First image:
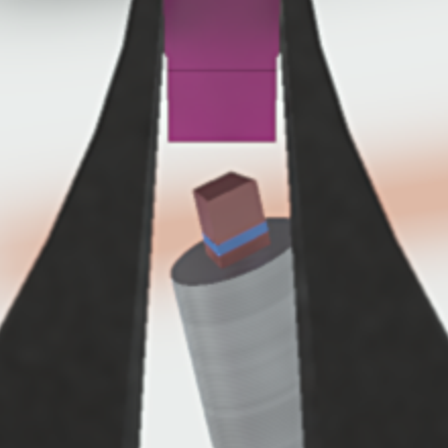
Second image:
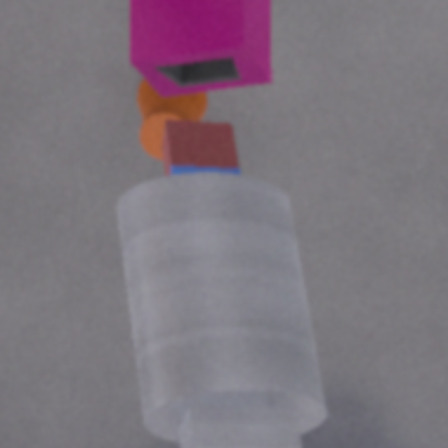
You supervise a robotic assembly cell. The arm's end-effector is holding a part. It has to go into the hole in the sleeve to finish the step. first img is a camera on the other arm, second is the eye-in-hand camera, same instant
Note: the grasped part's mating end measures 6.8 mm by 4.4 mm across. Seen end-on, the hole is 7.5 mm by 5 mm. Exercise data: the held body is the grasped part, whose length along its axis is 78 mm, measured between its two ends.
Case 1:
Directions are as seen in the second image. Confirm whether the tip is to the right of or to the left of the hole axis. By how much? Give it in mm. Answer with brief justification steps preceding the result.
Tip at (193, 134), hole at (201, 72)
Gap along the axis ≈ 7.5 mm
Pushed straight in, it lands at (192, 62)
Its miss has a component of 8.9 px to the left
Scale that way ≈ 10.0 px/mm
Offset = 8.9 / 10.0 = 0.9 mm
Final answer: 0.9 mm left
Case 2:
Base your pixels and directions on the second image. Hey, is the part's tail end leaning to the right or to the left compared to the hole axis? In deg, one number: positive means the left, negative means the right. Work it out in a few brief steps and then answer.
Tip at (193, 134)
30 mm back along its center line: (234, 401)
If it were straight, that would be at (195, 432)
The difference has a component of 38.5 px to the right
At about 10.67 px/mm, that's 38.5 / 10.67 = 3.6 mm
Its tail end leans asin(3.6 / 30) = 7° that way, so its tip points to the left
Final answer: -7
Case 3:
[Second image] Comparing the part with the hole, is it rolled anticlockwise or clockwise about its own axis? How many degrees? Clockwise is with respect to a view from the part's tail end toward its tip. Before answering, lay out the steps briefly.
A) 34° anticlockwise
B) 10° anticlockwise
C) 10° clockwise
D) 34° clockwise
Across its tip, its midline runs from (160, 132) to (225, 136)
Matched to the hole, that would run from (162, 143) to (224, 124)
So it's rolled about 34° clockwise
Final answer: D
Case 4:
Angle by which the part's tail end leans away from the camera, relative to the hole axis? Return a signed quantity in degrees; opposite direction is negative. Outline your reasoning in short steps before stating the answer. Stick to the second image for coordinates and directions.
If it were straight, the part would be seen about 69° from end-on
It's seen about 54° from end-on
Its tail end leans 69 - 54 = 15° nearer to the camera, so its tip points further from the camera
Final answer: -15
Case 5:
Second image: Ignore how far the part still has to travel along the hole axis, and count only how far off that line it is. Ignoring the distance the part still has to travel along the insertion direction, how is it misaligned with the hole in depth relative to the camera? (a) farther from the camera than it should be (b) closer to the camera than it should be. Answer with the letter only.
b
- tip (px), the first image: (221, 184)
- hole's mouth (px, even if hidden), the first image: (221, 117)
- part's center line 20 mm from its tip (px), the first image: (255, 334)
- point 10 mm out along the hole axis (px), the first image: (221, 187)
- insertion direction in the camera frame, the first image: [0.00, -0.85, -0.53]
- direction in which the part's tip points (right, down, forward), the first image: [-0.20, -0.92, -0.33]
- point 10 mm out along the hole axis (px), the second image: (202, 167)
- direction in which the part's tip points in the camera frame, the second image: [-0.15, -0.90, 0.41]
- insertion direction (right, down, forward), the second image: [-0.02, -0.99, 0.16]
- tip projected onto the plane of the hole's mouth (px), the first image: (221, 132)
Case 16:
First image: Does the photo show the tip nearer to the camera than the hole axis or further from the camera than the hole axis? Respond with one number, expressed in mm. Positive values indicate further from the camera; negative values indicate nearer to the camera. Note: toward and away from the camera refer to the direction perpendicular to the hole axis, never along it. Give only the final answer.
-2.7
